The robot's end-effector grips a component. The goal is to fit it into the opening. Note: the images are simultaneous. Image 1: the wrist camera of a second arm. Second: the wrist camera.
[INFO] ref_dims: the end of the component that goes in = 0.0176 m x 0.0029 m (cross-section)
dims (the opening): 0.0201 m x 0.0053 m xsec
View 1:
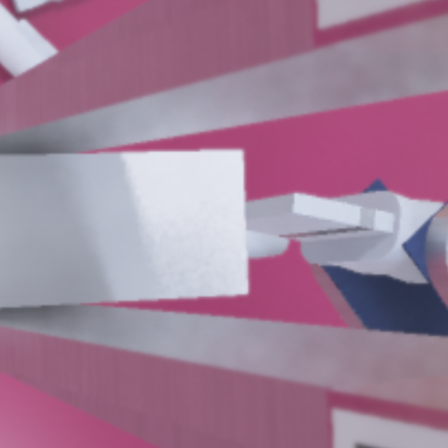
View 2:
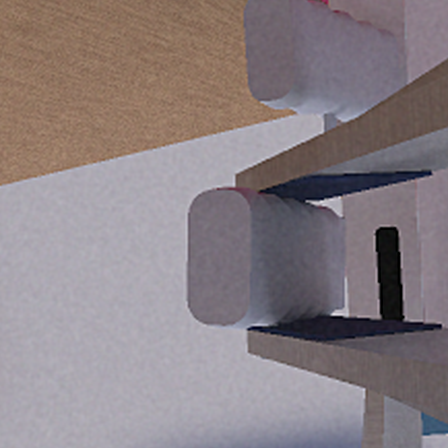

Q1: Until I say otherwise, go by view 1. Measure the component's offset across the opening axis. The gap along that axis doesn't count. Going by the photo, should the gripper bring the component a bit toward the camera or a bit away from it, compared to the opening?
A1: A bit toward the camera, 3.3 mm.
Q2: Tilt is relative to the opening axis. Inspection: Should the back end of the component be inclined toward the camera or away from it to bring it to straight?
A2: The back end should be inclined 2° toward the camera.
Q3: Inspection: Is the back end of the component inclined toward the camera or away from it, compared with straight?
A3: The back end is inclined 2° away from the camera.
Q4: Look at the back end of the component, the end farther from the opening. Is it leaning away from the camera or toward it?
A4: Away
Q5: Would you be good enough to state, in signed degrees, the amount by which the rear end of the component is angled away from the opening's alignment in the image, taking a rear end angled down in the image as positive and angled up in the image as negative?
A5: +12°
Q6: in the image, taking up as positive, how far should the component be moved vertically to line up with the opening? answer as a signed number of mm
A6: -3.3 mm
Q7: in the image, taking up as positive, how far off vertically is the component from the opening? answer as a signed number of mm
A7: +3.3 mm
